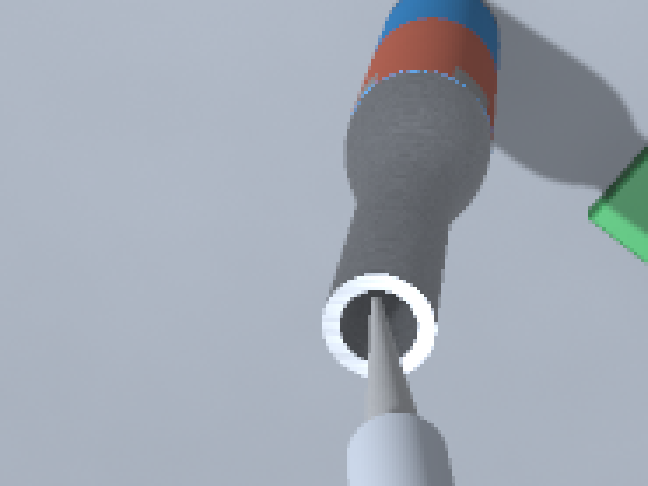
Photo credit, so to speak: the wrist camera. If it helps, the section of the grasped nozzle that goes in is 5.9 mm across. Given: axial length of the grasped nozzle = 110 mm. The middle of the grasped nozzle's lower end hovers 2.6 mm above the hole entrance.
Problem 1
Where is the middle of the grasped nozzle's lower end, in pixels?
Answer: (376, 301)
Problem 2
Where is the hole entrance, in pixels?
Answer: (378, 326)
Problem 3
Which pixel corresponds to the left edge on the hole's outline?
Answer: (340, 317)
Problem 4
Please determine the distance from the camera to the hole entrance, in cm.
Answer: 18.7 cm
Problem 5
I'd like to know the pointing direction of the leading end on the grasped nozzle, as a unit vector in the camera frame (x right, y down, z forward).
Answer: [0.00, -0.27, 0.96]
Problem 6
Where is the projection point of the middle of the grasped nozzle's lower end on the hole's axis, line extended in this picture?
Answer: (376, 336)
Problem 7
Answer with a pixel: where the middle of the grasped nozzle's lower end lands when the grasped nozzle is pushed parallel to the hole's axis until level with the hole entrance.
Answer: (378, 292)
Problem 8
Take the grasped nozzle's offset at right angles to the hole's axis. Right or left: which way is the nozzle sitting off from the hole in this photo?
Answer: left
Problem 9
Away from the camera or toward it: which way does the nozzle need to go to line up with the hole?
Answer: away
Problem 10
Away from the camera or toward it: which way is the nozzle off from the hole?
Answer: toward
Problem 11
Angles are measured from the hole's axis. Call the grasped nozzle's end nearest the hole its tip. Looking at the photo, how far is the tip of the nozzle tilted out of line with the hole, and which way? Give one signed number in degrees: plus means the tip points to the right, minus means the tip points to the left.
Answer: -8°
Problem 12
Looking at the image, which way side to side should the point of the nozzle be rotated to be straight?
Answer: Right
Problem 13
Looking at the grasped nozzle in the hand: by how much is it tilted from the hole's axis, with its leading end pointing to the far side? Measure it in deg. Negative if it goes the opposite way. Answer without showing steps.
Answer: +3
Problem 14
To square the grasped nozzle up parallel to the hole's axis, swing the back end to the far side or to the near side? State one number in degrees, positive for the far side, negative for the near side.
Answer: +3
